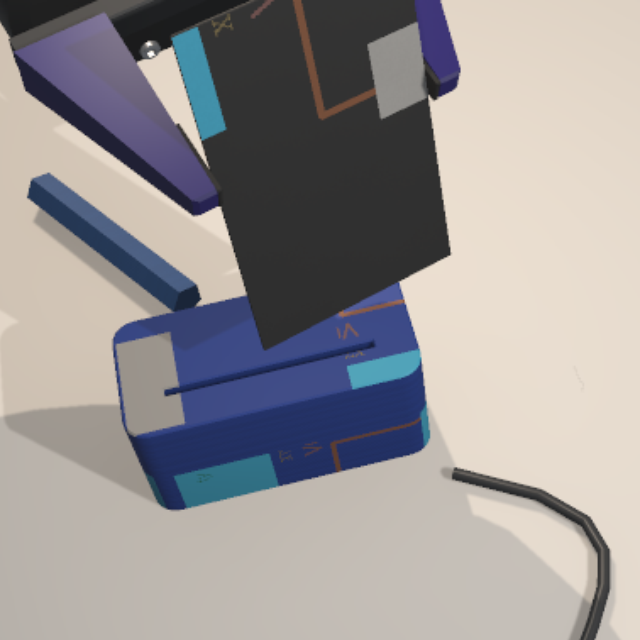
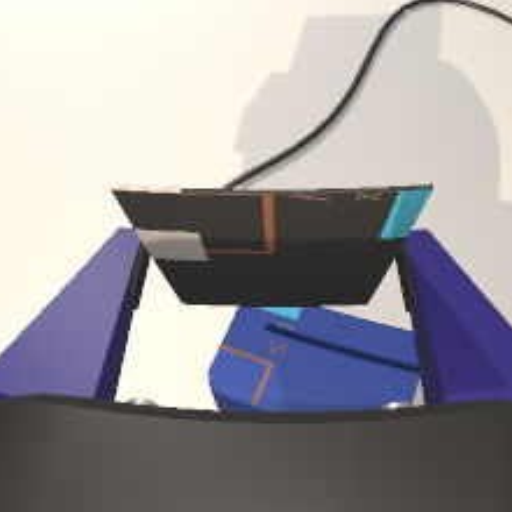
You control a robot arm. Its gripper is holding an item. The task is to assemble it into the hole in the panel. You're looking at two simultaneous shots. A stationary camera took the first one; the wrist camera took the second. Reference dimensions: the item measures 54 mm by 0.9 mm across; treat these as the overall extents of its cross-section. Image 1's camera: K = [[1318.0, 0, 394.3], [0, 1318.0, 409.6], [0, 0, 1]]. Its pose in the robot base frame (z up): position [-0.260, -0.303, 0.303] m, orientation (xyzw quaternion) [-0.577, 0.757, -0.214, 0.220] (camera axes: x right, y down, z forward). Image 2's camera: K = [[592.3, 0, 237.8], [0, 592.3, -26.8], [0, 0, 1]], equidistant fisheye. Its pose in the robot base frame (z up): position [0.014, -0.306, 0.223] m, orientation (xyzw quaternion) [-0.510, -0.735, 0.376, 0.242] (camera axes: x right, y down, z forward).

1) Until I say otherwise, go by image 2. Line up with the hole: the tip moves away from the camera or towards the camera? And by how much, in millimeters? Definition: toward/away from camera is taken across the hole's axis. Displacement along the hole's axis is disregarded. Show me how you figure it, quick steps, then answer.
Image 2: tip at (274, 305), hole at (349, 352)
Image 1: tip at (359, 301), hole at (269, 367)
Let g be the gap along the axis, d the offset away from image 2's camera, and s the offset to the right in image 2
s ≈ -25.5 mm
In image 2 it looks 4.1 mm out along the axis: 0.31 g + 0.93 d + 0.2 s = 4.1
In image 1 it looks 10.0 mm out along the axis: 0.63 g - 0.78 d - 0.05 s = 10.0
Solving: g = 18.5 mm, d = 3.7 mm
Final answer: 3.7 mm towards

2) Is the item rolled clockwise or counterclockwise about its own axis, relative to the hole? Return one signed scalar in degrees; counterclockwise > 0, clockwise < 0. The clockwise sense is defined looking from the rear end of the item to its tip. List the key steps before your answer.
Across its tip, its midline runs from (187, 303) to (362, 303)
Matched to the hole, that would run from (194, 276) to (358, 331)
So it's rolled about 19° counterclockwise
Final answer: 19

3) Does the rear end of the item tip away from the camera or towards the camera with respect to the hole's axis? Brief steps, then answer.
Tip at (274, 305)
50 mm back along its center line: (273, 256)
If it were straight, that would be at (279, 227)
The difference has a component of 29.0 px towards the camera
At about 3.98 px/mm, that's 29.0 / 3.98 = 7.3 mm
Its rear end leans asin(7.3 / 50) = 8° that way, so its tip points away from the camera
Final answer: towards

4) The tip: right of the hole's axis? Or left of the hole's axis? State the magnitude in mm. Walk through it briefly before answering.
Tip at (274, 305), hole at (349, 352)
Gap along the axis ≈ 18.6 mm
Pushed straight in, it lands at (273, 325)
Its miss has a component of 80.9 px left
Scale that way ≈ 3.17 px/mm
Offset = 80.9 / 3.17 = 25.5 mm
Final answer: 25.5 mm left
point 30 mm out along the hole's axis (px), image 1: (248, 291)
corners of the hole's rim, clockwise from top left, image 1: (164, 388), (371, 340), (373, 346), (165, 395)
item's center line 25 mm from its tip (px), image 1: (342, 222)
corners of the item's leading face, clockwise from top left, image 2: (187, 301), (362, 302), (362, 305), (186, 304)
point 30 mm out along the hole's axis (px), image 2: (364, 321)
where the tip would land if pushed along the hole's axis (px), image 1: (367, 347)
